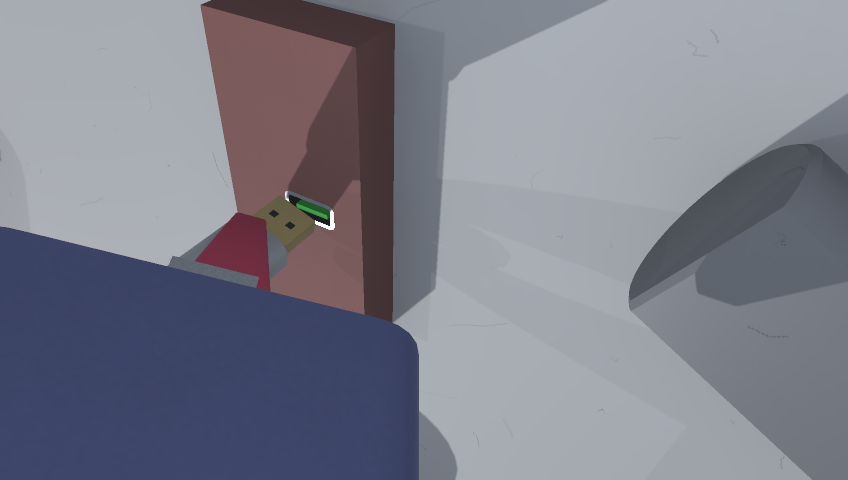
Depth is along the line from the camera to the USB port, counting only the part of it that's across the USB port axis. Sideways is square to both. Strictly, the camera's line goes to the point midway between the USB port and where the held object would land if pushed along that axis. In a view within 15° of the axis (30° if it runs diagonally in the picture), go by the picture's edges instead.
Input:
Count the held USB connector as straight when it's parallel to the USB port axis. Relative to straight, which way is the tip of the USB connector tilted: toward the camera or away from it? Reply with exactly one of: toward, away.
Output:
toward

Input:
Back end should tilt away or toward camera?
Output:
toward

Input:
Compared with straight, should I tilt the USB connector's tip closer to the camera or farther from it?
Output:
Farther from the camera.

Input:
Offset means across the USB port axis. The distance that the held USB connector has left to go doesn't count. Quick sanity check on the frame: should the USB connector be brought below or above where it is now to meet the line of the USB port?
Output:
Below

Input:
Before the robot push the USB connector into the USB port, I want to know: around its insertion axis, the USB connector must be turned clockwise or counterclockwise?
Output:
Counterclockwise

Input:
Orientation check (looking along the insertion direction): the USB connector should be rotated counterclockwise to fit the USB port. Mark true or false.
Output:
True

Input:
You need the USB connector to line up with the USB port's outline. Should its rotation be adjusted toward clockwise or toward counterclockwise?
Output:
It should be adjusted toward counterclockwise.

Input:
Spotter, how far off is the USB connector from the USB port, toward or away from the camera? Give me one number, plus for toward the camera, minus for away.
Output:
-2.0 mm

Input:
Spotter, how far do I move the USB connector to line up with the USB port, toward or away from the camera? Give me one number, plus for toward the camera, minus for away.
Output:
+2.0 mm

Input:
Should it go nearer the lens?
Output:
Yes
